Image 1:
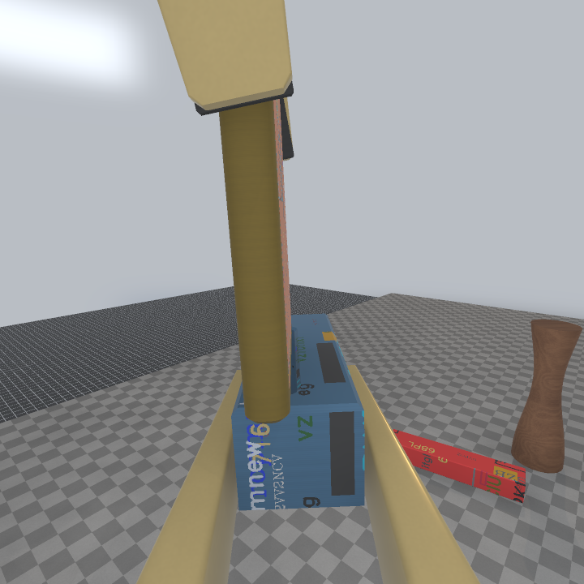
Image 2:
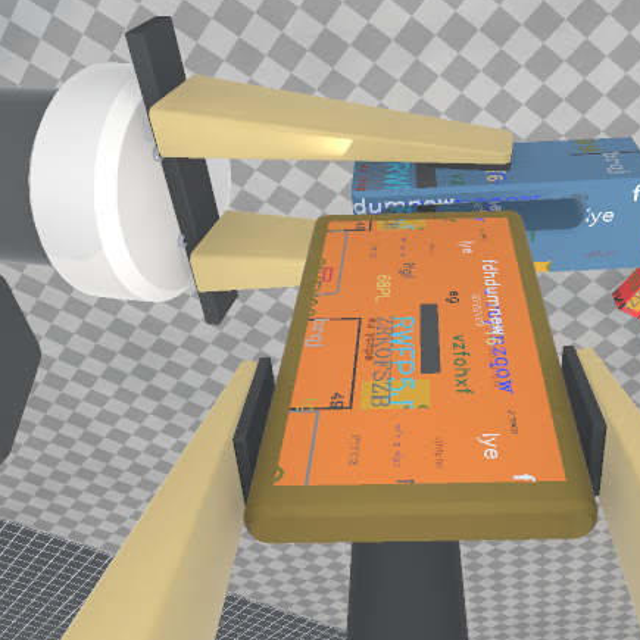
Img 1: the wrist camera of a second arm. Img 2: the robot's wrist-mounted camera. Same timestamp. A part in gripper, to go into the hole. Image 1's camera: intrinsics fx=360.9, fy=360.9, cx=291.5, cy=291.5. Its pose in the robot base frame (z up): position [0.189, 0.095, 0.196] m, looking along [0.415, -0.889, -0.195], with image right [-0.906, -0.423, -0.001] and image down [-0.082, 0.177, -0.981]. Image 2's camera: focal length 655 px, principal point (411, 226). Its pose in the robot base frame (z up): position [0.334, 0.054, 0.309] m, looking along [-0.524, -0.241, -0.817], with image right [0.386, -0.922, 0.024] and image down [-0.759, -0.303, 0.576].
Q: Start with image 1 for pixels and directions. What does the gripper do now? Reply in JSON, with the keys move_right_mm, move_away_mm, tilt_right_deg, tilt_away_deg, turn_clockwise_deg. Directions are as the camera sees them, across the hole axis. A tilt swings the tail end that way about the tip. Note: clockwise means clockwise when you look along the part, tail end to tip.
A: {"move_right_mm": 2.1, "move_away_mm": 18.8, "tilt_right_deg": 0, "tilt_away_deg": 1, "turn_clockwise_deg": -1}
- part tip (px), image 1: (274, 367)
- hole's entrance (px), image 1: (280, 352)
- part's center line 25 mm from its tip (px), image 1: (268, 283)
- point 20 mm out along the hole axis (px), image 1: (277, 295)
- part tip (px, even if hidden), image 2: (418, 225)
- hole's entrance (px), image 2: (482, 220)
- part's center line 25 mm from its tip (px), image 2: (418, 277)
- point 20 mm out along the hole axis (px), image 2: (490, 259)
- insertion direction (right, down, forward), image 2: [-0.02, -0.54, 0.84]
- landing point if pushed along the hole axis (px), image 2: (418, 220)
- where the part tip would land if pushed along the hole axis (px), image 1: (274, 376)
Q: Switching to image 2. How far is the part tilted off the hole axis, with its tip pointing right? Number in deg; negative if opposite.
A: 1
